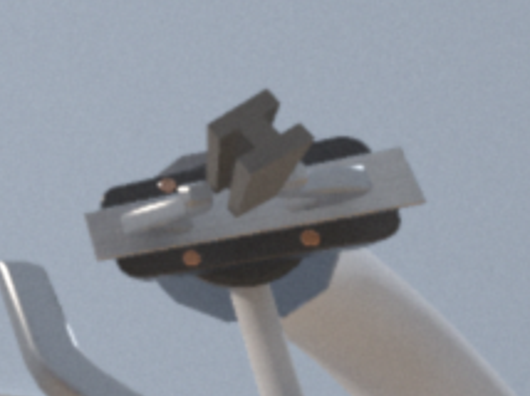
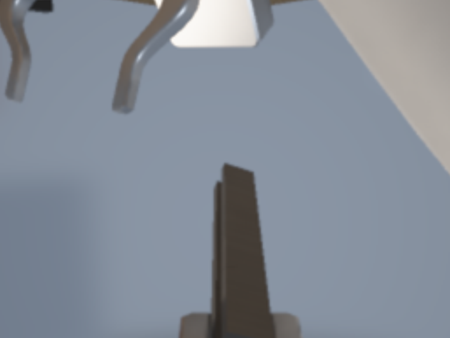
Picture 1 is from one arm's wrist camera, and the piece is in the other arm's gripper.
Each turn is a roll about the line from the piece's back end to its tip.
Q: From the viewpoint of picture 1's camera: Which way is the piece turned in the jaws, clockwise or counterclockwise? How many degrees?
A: Counterclockwise, 20°

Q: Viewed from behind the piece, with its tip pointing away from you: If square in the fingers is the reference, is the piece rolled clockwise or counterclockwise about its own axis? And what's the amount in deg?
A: Clockwise, 20°

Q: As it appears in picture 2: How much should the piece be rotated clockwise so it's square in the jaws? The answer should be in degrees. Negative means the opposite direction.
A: -20

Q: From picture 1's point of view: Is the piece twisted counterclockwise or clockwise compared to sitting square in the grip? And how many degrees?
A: Counterclockwise, 20°
